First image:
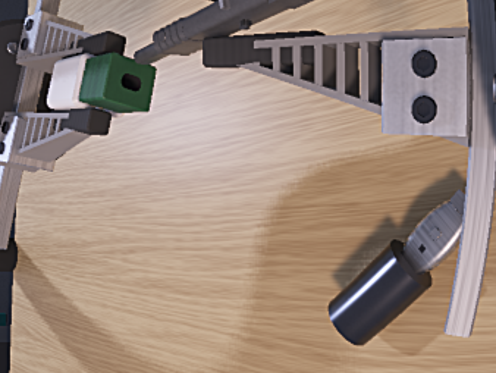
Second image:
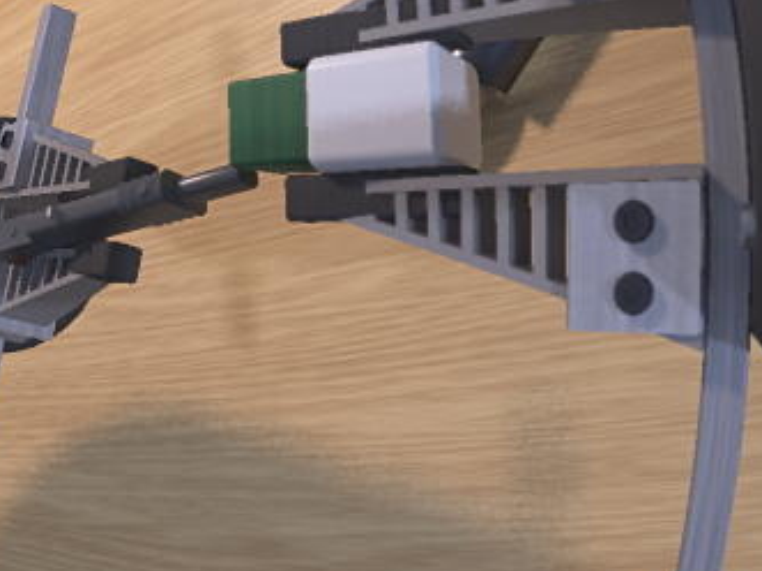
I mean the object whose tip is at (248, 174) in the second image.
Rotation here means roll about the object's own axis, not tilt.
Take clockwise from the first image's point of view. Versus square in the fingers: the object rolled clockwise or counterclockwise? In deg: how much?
0°
